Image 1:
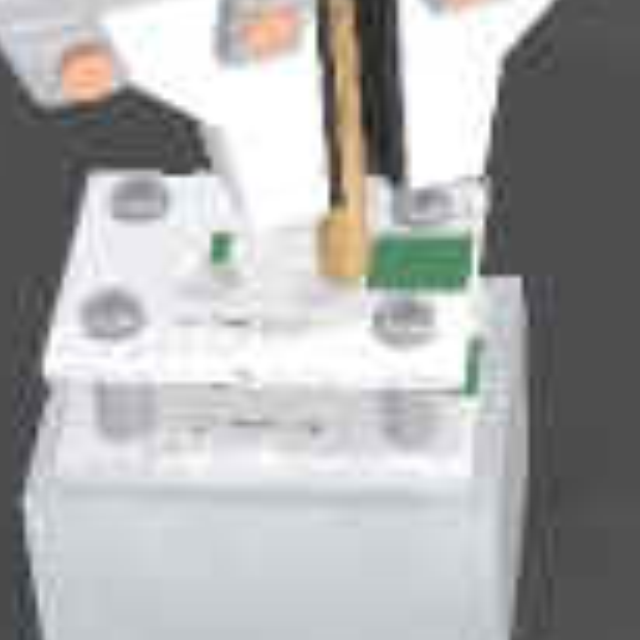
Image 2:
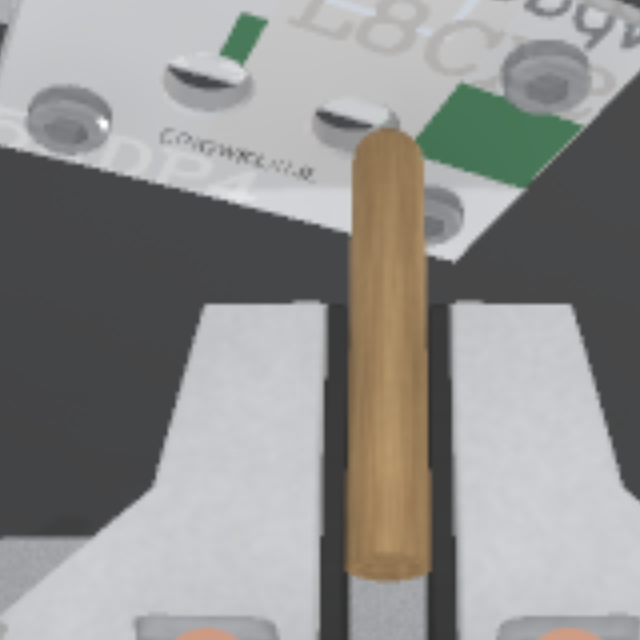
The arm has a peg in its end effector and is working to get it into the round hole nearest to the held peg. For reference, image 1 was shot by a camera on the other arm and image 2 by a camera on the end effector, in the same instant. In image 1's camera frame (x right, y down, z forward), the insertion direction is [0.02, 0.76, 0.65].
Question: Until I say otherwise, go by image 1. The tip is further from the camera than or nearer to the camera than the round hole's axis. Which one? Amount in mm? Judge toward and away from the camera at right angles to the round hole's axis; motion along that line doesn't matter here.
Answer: 0 mm
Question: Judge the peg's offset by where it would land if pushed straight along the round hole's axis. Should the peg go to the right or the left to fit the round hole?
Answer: It should go to the left.
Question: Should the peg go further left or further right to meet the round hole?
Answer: left
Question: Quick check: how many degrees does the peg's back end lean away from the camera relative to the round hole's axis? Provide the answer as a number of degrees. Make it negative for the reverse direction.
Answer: 0.0
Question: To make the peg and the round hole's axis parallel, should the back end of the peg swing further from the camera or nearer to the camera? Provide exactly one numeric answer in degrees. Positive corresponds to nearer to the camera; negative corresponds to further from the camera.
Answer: 0.0
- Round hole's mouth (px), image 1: (319, 283)
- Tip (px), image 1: (345, 279)
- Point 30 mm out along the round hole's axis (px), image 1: (298, 1)
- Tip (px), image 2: (387, 136)
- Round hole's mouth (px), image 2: (353, 128)
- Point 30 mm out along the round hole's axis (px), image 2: (345, 574)
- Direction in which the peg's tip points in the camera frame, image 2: [0.00, -0.90, 0.43]
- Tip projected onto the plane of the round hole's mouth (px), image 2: (387, 135)
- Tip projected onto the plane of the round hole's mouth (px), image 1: (345, 281)
